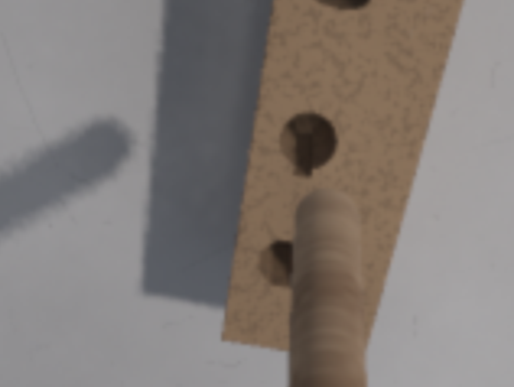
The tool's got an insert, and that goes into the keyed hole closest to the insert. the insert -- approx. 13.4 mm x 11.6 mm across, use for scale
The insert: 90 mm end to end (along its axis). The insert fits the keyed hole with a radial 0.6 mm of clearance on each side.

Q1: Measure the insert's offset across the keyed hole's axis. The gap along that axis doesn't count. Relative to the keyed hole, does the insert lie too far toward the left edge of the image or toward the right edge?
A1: It lies too far toward the right edge.

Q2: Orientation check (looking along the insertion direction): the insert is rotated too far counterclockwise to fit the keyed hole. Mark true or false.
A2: True

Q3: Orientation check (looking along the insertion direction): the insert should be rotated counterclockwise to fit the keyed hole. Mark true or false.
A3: False

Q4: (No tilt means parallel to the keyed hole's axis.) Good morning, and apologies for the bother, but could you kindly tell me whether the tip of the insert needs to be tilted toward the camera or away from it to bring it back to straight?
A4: Away

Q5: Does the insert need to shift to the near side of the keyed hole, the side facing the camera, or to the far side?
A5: far

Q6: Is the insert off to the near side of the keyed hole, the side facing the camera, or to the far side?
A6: near

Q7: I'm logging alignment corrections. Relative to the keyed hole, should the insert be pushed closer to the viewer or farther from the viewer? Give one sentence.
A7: It should be pushed farther from the viewer.
